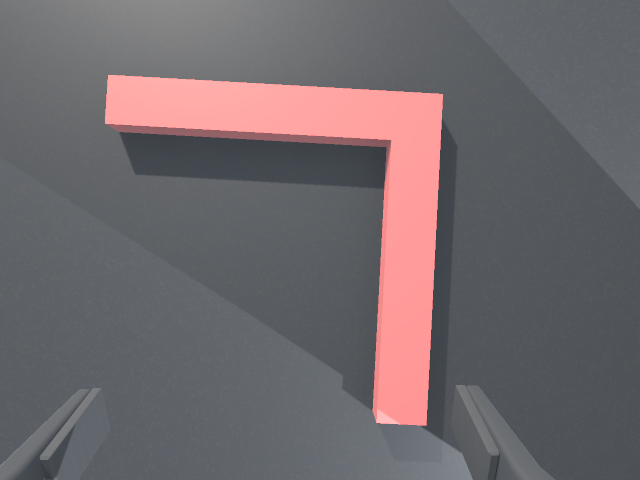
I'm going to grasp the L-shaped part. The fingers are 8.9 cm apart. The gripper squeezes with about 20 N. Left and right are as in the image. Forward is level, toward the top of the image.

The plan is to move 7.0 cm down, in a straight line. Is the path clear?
Yes

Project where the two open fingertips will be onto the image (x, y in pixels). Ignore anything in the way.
[191, 344] and [399, 342]

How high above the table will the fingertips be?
2.5 cm
